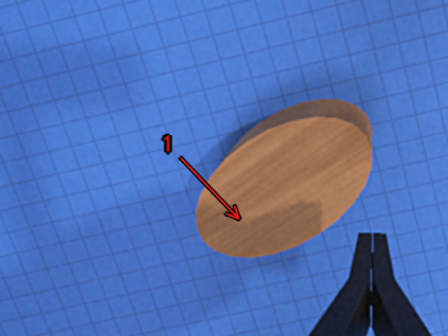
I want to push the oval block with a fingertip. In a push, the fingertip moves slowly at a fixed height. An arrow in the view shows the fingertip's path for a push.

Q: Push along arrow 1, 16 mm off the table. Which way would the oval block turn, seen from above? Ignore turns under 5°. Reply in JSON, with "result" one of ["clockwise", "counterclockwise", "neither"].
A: {"result": "counterclockwise"}
